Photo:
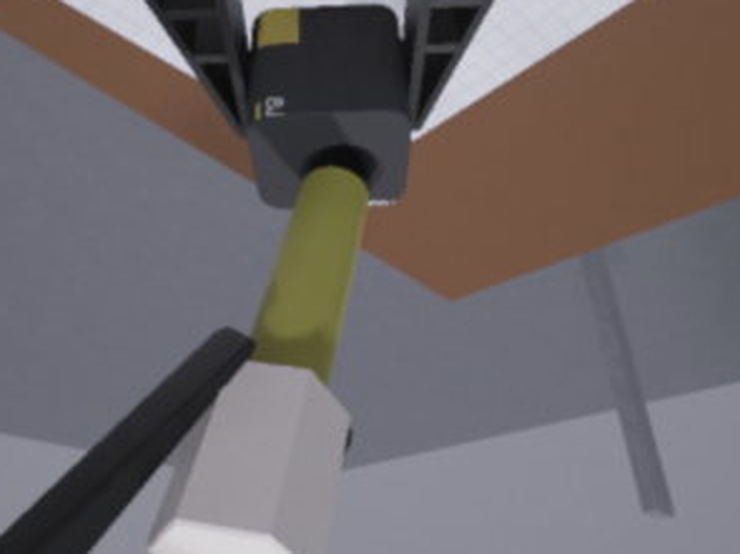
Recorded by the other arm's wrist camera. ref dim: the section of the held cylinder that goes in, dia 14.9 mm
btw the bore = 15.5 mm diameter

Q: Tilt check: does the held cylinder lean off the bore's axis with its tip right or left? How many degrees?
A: right, 11.3°
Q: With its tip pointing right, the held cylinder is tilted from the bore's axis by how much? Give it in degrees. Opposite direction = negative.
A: 11.3
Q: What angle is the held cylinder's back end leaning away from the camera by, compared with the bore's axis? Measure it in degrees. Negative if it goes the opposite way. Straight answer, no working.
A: -15.7
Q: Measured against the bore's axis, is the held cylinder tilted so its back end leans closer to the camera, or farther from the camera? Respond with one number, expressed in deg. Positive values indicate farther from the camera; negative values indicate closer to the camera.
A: -15.7
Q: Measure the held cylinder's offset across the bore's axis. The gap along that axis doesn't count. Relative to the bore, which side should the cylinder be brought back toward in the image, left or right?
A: Right
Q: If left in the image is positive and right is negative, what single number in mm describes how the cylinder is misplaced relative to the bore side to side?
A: +1.4 mm
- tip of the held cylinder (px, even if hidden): (335, 192)
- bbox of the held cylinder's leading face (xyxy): [307, 168, 363, 215]
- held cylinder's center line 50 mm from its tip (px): (283, 377)
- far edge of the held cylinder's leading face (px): (335, 214)
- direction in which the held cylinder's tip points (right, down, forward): [0.18, -0.68, 0.71]
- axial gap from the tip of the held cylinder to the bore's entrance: 0.0043 m
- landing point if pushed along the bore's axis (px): (334, 176)
